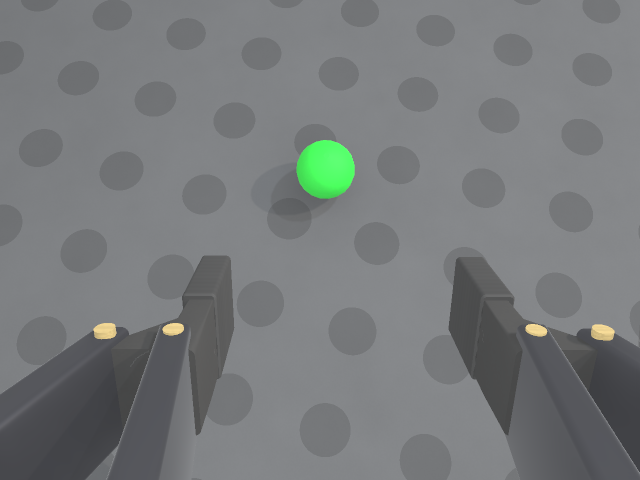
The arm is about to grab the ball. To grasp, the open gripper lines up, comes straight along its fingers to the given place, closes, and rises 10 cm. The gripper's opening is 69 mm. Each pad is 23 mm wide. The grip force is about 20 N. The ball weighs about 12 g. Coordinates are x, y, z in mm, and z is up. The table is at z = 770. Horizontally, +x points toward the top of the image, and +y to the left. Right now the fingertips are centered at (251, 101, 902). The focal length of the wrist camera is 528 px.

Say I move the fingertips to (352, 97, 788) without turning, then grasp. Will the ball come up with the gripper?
Yes
